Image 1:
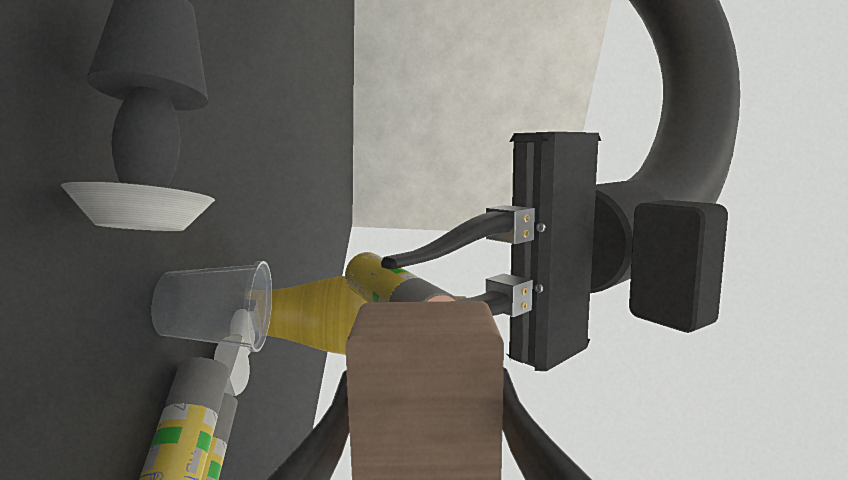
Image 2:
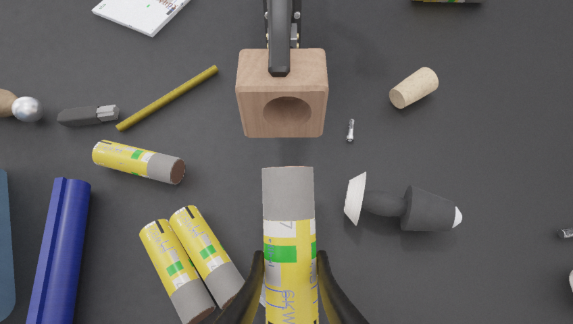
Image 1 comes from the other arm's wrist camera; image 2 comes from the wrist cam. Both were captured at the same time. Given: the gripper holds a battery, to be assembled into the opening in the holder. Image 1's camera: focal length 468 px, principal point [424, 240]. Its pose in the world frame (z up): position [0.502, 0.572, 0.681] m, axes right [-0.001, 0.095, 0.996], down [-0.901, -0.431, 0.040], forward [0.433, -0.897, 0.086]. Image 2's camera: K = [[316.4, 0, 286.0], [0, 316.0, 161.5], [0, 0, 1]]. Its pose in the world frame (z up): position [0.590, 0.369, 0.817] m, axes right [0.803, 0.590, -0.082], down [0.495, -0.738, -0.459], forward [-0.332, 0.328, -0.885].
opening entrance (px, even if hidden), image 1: [432, 359]
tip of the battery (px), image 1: [438, 320]
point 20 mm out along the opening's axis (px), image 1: [431, 332]
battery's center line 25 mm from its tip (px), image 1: [407, 300]
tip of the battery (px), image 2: [287, 167]
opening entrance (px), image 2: [287, 113]
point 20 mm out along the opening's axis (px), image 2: [287, 149]
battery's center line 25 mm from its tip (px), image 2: [289, 229]
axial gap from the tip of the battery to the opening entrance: 31 mm
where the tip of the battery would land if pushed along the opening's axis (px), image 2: [287, 109]
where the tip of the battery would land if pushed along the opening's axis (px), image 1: [442, 358]
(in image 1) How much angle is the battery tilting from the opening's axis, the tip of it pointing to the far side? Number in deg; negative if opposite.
4
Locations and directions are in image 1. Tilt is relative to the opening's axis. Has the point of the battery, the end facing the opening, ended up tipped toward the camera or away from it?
Away from it
